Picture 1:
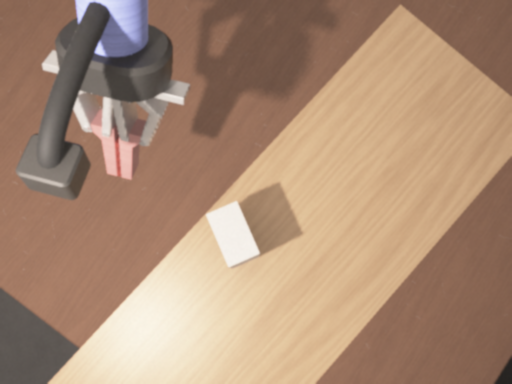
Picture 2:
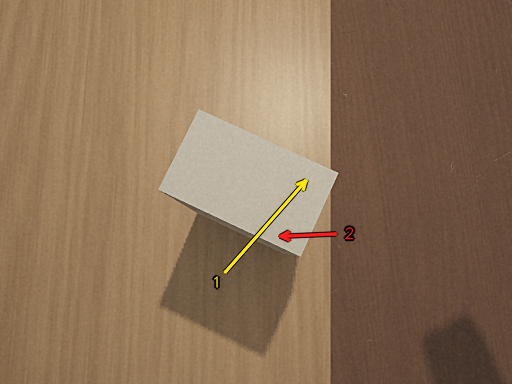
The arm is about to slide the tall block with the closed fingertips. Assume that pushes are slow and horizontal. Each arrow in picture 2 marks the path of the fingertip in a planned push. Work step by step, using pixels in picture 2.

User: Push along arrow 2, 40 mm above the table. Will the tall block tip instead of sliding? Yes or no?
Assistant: Center of mass: (250, 197)
Path: (335, 233) to (280, 236)
The push is 40 mm up, and the edge of the base is 27 mm past the center of mass.
Tipping takes table friction over about 0.7, and most tables have less.
Answer: No
